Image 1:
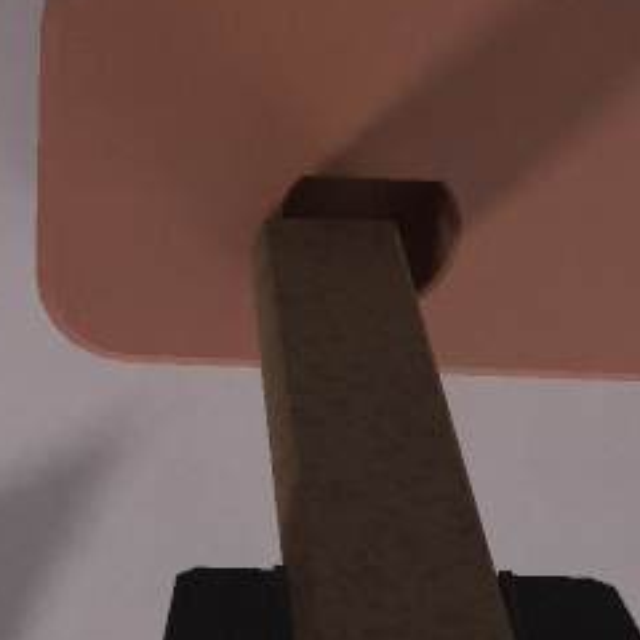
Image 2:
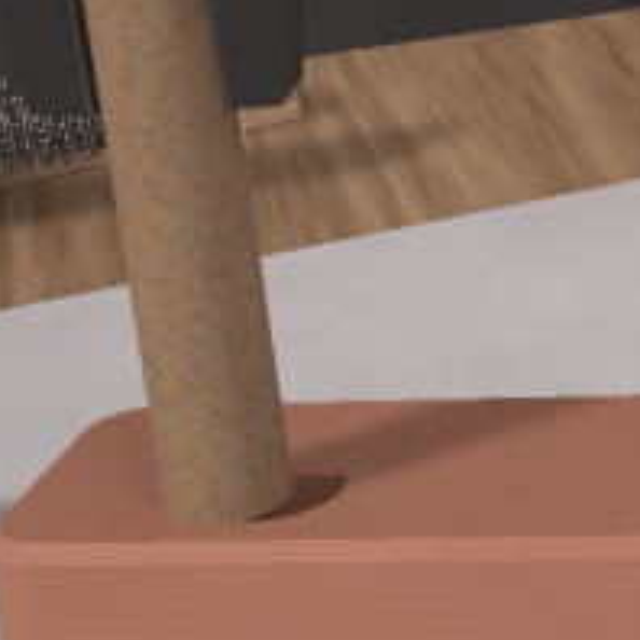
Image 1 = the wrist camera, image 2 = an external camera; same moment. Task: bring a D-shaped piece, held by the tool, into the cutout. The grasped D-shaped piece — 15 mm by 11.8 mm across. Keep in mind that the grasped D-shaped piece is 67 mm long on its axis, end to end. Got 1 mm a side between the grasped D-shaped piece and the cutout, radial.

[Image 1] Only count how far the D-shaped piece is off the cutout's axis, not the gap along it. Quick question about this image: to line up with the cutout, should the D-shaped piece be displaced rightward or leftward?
It should be displaced rightward.
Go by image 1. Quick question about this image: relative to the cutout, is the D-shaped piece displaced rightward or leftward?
It's displaced leftward.
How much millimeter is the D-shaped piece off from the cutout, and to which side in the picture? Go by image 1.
4.6 mm to the left
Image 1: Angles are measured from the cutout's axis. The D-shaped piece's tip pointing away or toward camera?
toward
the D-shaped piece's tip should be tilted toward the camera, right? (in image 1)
no
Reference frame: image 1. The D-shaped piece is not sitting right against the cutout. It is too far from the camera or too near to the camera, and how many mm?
Too far from the camera, by 1.7 mm.
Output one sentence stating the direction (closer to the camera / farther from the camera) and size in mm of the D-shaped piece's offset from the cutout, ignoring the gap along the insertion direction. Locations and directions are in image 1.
The D-shaped piece is 1.7 mm farther from the camera.
